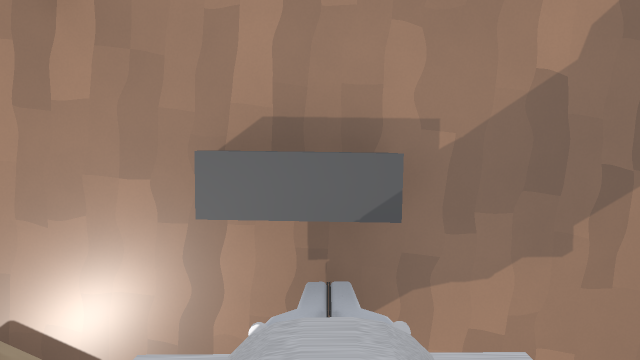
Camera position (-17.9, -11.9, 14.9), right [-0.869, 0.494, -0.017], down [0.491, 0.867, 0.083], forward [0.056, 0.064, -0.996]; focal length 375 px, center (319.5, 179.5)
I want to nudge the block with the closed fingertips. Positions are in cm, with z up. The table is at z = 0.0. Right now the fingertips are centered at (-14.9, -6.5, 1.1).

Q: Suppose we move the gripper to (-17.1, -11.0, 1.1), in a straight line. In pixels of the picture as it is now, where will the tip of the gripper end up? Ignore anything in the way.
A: (319, 179)

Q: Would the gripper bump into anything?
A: Yes.

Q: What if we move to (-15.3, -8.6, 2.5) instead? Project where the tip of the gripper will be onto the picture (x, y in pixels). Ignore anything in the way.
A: (307, 270)

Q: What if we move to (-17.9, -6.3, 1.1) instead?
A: (398, 277)

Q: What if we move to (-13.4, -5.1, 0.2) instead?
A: (313, 347)

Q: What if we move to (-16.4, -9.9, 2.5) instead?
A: (317, 223)

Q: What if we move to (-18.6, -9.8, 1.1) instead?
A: (371, 189)
